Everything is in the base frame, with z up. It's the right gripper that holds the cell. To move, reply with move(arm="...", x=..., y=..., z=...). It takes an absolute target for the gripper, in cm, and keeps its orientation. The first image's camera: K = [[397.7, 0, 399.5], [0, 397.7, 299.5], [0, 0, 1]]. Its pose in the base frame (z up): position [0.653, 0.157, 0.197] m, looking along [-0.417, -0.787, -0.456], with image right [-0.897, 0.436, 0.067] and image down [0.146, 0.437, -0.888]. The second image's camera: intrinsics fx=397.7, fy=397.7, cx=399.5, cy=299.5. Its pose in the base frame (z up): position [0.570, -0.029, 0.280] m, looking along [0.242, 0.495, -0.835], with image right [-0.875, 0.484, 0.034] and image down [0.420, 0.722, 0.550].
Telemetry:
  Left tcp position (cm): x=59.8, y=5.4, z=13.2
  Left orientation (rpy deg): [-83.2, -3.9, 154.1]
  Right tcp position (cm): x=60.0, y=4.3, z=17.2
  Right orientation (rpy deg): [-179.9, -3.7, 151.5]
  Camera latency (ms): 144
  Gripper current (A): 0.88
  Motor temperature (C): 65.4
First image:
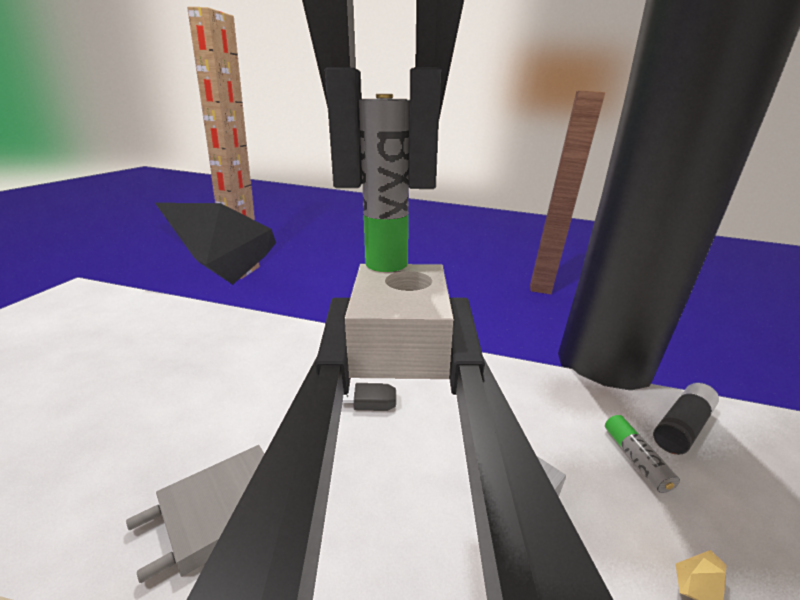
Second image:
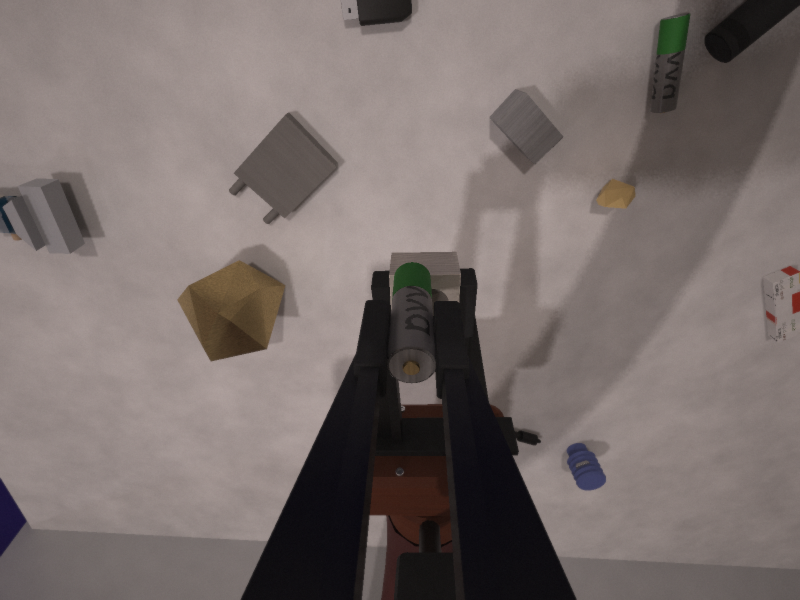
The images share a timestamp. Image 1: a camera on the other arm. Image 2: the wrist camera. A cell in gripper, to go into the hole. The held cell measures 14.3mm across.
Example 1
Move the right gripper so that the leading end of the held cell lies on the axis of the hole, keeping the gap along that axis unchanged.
move(arm="right", x=59.9, y=5.8, z=17.2)
